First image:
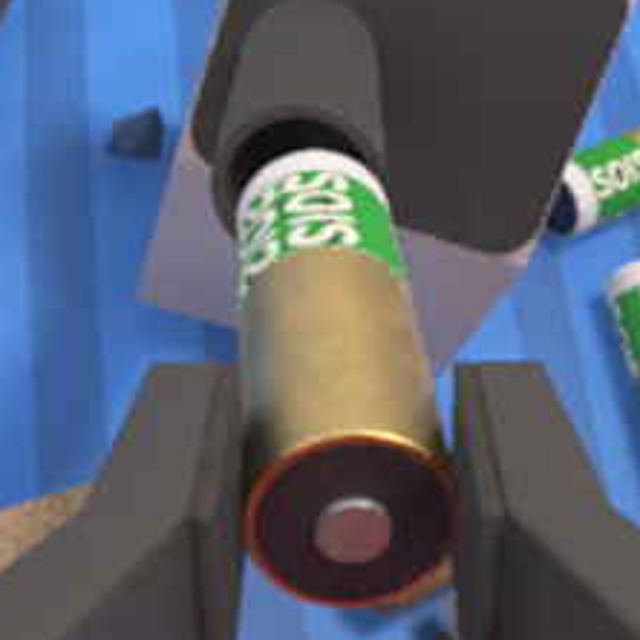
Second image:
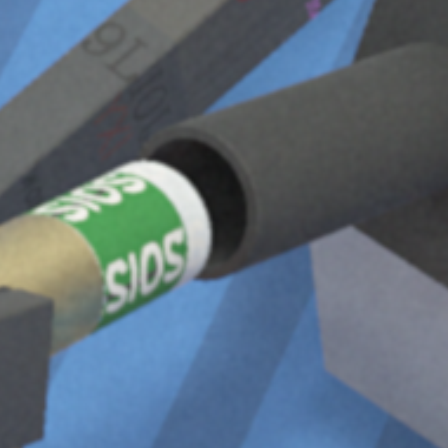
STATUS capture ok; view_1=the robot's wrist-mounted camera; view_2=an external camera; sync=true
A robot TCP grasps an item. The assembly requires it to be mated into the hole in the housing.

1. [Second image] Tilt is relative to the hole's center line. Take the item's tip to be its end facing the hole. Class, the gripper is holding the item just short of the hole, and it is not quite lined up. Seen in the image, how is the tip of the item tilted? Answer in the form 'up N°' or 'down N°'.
up 3.9°
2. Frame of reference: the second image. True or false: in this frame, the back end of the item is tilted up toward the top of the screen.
False
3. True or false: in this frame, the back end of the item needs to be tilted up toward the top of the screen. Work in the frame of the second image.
True
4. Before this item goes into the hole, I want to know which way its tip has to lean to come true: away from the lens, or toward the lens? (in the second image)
Toward the lens
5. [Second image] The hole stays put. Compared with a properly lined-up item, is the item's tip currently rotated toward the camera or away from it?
The tip is rotated 2.6° away from the camera.
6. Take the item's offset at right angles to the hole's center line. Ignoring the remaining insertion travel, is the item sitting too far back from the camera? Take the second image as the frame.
No.
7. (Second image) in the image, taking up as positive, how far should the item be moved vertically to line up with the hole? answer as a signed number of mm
+1 mm
